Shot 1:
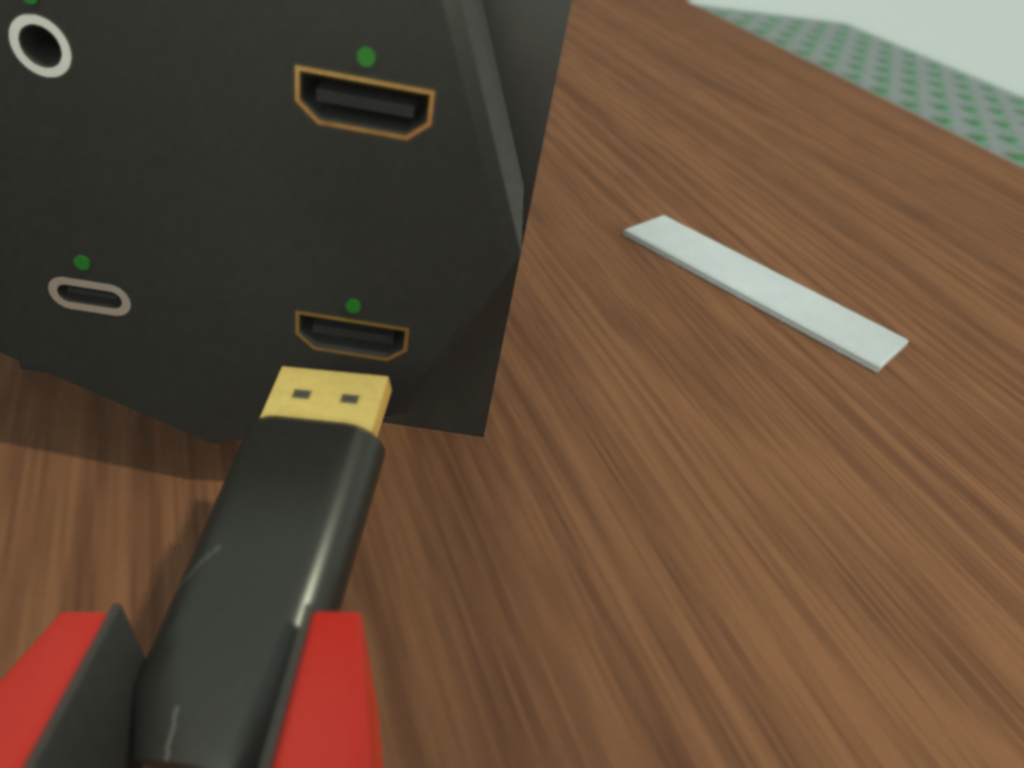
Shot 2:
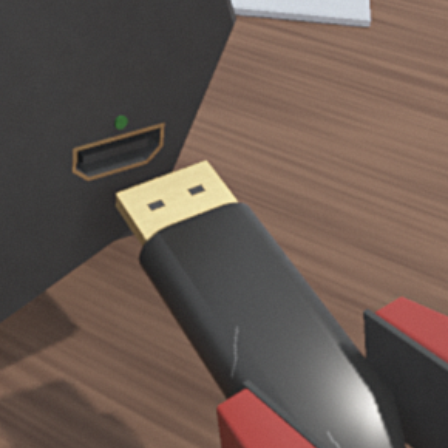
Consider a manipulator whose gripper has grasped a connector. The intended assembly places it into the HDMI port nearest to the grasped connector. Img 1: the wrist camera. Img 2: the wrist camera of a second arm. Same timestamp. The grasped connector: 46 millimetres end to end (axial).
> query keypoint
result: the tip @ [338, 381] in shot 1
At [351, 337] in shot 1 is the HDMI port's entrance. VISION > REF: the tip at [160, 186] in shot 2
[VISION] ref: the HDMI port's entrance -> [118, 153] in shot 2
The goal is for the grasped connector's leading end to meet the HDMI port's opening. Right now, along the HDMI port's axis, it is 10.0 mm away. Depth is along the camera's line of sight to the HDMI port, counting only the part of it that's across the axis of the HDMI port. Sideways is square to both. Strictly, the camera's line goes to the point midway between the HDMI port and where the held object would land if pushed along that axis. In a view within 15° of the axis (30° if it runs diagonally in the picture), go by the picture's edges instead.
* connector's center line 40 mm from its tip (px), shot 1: [222, 700]
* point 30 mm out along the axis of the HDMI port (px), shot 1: [297, 491]
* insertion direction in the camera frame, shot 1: [0.03, -0.61, 0.80]
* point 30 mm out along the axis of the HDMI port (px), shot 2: [251, 263]
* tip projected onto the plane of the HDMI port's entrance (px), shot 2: [120, 153]
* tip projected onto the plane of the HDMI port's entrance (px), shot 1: [354, 338]
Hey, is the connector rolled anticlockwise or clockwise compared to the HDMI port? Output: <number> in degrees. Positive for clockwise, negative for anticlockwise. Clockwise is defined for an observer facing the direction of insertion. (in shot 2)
-9.9
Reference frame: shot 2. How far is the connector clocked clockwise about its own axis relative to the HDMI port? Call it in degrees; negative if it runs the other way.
-9.9
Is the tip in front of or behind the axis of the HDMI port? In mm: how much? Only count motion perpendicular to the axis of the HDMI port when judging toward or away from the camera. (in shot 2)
behind, 0.2 mm
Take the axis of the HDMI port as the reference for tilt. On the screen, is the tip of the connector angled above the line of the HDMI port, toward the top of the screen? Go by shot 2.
Yes
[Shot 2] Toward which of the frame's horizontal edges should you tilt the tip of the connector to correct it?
Toward the bottom edge
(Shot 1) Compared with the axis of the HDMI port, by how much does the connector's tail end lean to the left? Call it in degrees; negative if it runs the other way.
+0.6
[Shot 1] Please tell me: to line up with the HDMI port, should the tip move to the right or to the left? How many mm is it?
left, 0.3 mm
